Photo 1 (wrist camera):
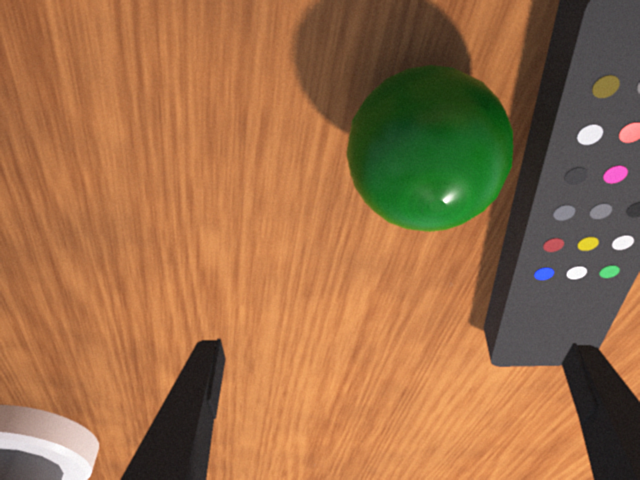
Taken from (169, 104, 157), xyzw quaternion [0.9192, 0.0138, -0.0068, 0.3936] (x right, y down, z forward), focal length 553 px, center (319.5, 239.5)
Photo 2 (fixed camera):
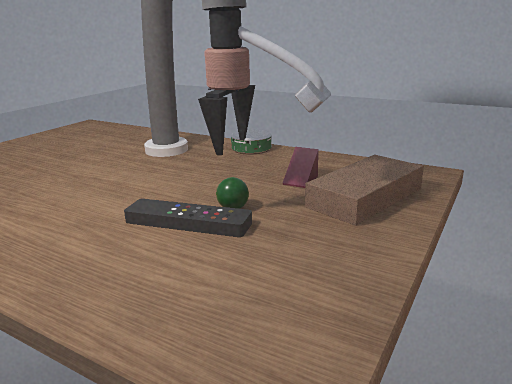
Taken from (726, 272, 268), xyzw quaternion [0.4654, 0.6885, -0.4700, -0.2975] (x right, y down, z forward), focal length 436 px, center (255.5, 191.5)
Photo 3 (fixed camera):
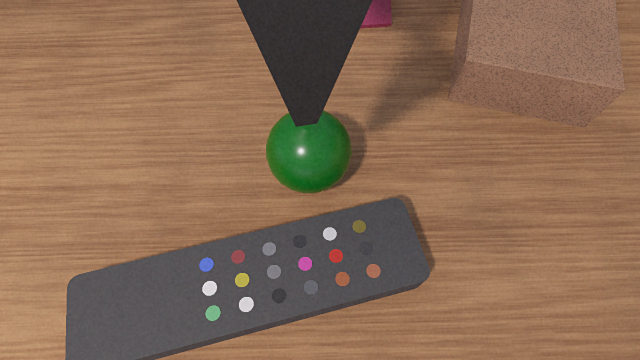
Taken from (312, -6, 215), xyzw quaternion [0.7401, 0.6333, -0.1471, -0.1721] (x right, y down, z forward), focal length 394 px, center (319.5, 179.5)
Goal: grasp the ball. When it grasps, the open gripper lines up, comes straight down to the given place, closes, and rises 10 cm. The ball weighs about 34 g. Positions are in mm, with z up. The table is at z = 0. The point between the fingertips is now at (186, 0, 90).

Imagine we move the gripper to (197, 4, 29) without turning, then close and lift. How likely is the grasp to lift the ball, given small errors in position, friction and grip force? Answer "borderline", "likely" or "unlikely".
likely

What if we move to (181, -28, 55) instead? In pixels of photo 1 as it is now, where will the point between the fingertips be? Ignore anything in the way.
(357, 300)

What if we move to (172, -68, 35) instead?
(325, 321)

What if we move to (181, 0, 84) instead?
(370, 328)

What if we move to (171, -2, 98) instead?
(325, 386)

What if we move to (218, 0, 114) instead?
(570, 464)

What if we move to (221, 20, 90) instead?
(590, 301)

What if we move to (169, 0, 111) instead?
(316, 442)
